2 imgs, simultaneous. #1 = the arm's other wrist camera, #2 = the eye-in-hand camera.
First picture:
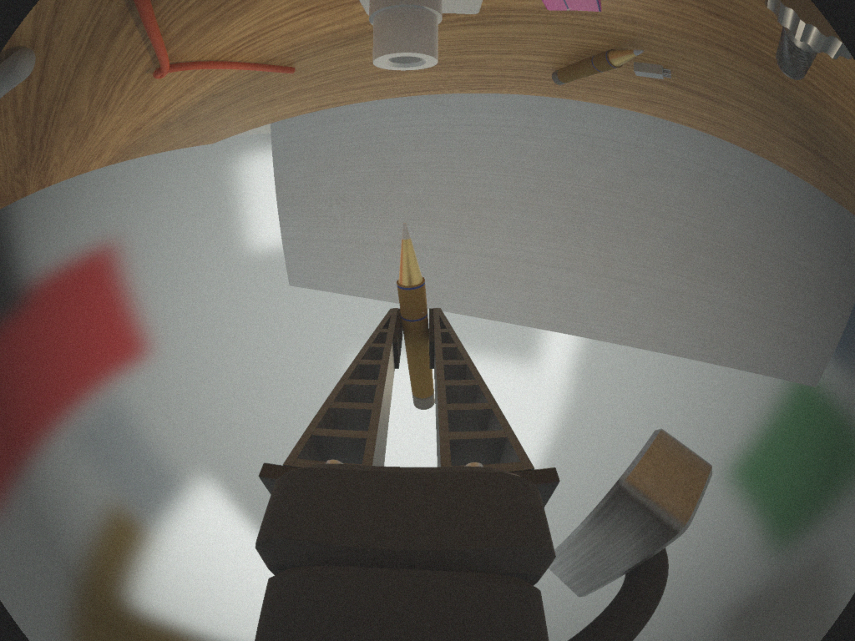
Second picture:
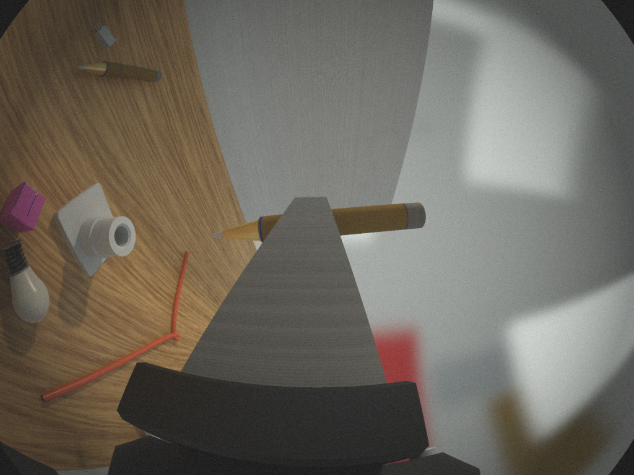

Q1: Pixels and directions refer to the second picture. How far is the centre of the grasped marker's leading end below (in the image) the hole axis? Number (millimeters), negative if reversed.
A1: 1.3

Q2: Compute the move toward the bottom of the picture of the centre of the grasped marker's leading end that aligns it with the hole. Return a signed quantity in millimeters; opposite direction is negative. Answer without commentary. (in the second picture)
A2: -1.3

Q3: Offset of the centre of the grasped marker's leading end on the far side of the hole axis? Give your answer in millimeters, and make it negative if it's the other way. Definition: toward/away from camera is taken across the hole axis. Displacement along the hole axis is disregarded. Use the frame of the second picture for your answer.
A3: -0.4

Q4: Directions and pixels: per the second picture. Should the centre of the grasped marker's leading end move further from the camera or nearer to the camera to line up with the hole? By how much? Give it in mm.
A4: further, 0.4 mm
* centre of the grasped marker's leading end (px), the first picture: (404, 223)
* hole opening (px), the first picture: (405, 62)
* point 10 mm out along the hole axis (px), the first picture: (405, 81)
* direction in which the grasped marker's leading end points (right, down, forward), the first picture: [-0.08, -0.84, -0.54]
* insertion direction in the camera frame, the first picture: [0.00, -0.86, -0.51]
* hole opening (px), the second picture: (122, 236)
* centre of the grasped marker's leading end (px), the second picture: (212, 235)
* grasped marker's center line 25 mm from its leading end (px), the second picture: (252, 230)
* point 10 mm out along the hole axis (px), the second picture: (131, 235)
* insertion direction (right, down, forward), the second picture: [-1.00, 0.01, 0.02]
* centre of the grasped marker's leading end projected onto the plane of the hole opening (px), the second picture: (122, 238)
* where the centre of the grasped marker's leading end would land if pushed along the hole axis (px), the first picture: (403, 61)

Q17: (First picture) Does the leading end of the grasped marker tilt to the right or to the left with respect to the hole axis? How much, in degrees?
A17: left, 4.5°

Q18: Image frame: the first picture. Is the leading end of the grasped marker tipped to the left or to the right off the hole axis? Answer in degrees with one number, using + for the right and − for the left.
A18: -4.5

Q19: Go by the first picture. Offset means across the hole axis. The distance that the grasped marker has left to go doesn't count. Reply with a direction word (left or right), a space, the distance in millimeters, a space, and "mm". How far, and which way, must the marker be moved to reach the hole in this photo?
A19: right 1.0 mm
